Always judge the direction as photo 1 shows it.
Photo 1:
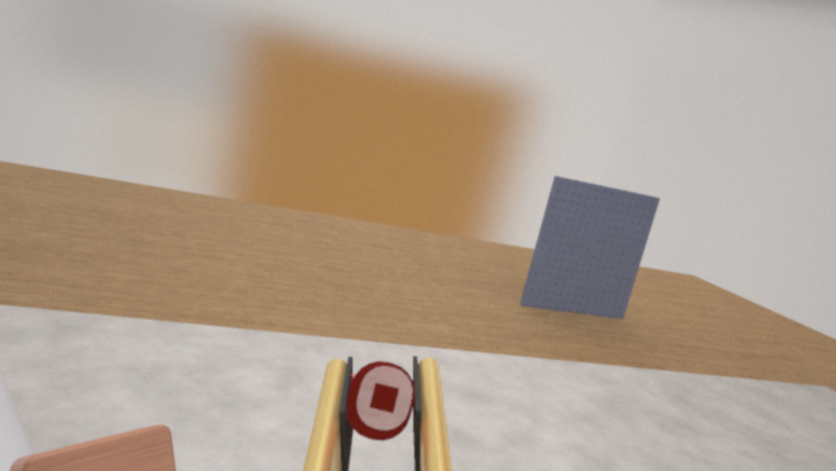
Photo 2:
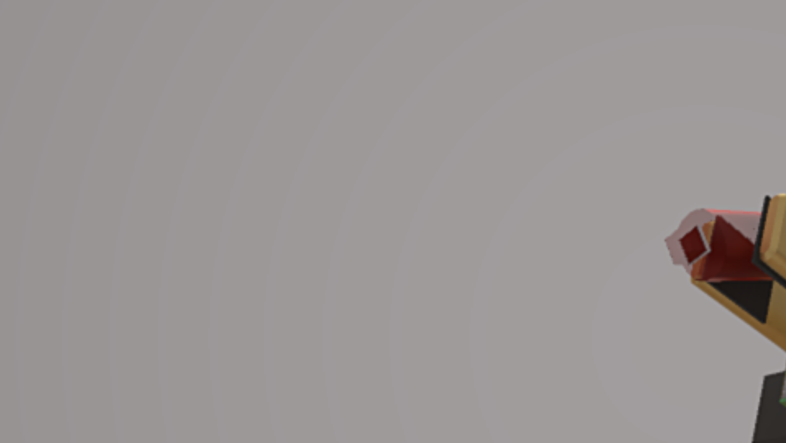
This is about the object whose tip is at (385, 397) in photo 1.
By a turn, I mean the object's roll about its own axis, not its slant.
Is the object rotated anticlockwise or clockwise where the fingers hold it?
Clockwise
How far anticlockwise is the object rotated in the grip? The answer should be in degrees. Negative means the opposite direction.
-14.2
